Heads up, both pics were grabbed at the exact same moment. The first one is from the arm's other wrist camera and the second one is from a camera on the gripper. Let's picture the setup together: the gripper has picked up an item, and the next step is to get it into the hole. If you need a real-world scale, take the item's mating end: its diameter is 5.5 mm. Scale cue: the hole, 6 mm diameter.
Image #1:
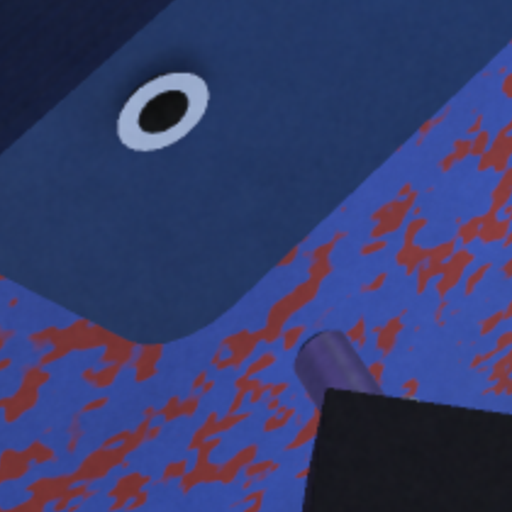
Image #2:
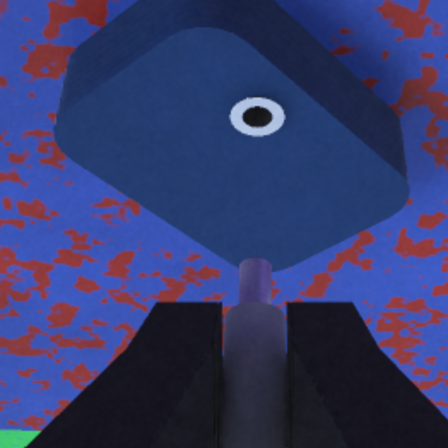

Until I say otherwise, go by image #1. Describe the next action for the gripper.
It's lined up and straight, so slide it straight in.
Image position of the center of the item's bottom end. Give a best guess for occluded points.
(315, 346)
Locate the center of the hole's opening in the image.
(163, 111)
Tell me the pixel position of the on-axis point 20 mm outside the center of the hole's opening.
(244, 236)
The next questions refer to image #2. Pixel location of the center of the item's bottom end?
(255, 263)
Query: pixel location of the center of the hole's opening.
(257, 117)
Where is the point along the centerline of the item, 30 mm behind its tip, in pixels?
(254, 428)
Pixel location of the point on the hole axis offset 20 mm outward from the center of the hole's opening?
(256, 196)
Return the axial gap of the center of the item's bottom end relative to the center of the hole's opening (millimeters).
34.8 mm
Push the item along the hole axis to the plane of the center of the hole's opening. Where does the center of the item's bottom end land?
(257, 117)
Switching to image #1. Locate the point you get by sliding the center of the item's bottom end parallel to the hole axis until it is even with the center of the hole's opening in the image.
(164, 111)
